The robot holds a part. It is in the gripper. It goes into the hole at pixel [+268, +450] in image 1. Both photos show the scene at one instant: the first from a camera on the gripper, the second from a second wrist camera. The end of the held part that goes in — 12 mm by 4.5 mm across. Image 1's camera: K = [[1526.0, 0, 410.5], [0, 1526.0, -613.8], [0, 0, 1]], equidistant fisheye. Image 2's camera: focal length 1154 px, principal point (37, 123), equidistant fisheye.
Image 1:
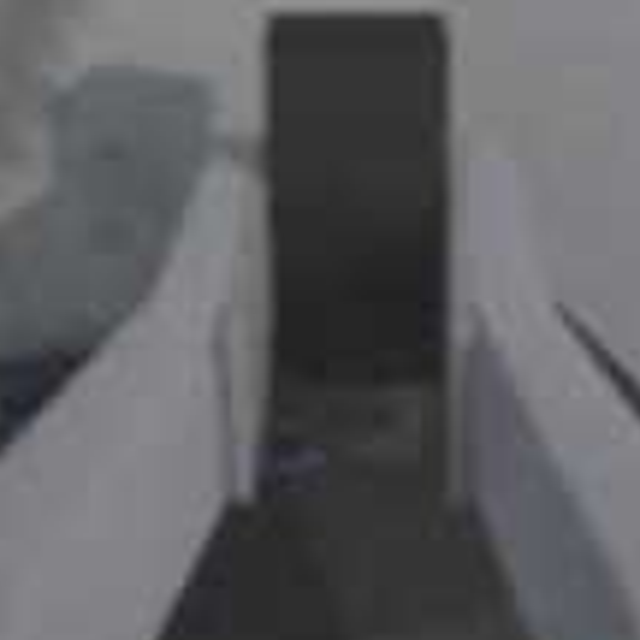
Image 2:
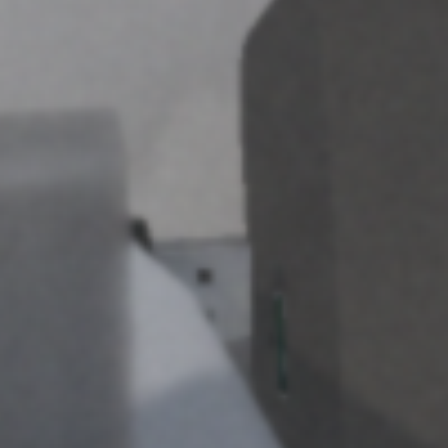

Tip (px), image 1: (362, 446)
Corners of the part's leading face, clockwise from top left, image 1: (306, 432), (420, 433), (421, 459), (303, 458)
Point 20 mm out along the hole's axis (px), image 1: (261, 309)
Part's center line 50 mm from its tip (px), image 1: (356, 34)
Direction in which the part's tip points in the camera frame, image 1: [0.00, 1.00, 0.00]
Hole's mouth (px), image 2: (281, 344)
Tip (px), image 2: (249, 287)
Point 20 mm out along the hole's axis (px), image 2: (125, 353)
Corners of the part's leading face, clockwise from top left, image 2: (247, 234), (253, 247), (251, 340), (245, 324)
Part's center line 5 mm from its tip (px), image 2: (208, 289)
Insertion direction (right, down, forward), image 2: [1.00, -0.04, -0.02]
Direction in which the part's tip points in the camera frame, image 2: [1.00, -0.04, -0.02]
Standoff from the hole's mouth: 5 mm
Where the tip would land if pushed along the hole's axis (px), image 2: (291, 284)
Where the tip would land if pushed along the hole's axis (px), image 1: (363, 480)
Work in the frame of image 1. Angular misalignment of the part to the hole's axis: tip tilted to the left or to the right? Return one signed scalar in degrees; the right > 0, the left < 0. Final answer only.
0.0
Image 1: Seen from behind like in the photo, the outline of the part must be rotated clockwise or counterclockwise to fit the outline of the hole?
counterclockwise
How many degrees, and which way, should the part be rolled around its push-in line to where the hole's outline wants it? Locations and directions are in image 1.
22.6° counterclockwise.
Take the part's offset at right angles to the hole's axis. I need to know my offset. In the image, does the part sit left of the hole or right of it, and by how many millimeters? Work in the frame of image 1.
Right of it, 10 mm
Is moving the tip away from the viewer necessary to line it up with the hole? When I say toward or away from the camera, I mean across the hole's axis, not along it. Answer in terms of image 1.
Yes
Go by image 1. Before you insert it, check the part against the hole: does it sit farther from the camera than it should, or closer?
Closer
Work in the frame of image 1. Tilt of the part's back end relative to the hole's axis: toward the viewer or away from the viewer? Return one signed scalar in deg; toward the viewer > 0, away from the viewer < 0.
0.0
